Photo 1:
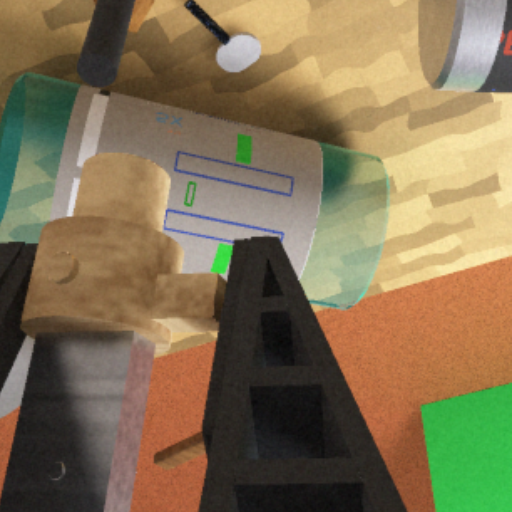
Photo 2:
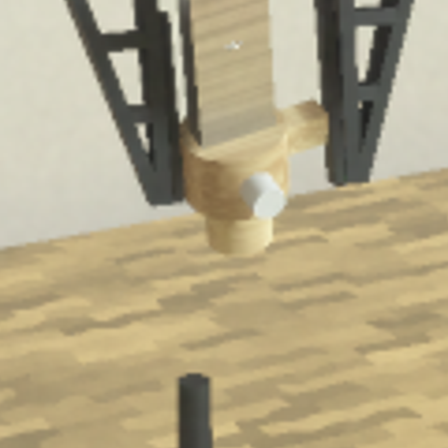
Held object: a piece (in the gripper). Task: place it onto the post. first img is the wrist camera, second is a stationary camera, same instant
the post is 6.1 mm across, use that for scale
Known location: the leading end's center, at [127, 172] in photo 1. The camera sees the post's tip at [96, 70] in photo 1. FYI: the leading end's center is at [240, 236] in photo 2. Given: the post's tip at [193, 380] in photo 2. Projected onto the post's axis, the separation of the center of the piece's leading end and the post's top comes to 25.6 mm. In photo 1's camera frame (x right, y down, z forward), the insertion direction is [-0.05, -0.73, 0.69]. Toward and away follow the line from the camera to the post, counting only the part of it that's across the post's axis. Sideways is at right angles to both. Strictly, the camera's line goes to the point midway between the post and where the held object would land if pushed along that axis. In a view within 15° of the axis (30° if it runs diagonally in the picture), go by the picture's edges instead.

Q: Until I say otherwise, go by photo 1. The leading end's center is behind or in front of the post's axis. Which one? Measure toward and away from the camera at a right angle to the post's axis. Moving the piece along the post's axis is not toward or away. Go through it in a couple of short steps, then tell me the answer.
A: Photo 1: leading end at [127, 172], post at [96, 70]
Photo 2: leading end at [240, 236], post at [193, 380]
Let g be the gap along the axis, d the offset away from photo 1's camera, and s the offset to the right in photo 1
s ≈ 7.4 mm
In photo 1 it looks 11.5 mm out along the axis: 0.59 g + 0.81 d - 0.04 s = 11.5
In photo 2 it looks 24.6 mm out along the axis: 0.93 g - 0.35 d - 0.09 s = 24.6
Solving: g = 25.6 mm, d = -4.1 mm
So: in front
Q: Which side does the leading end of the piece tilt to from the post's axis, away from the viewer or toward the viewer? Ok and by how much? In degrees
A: 22° toward
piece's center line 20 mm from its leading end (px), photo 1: [100, 315]
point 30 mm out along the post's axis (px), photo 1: [59, 201]
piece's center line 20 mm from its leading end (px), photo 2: [233, 142]
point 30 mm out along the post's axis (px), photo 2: [191, 216]
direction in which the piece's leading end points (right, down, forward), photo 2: [0.11, 0.73, 0.67]
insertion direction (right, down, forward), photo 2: [0.04, 0.93, 0.36]
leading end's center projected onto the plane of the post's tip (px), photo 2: [240, 375]
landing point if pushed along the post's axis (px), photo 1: [149, 64]
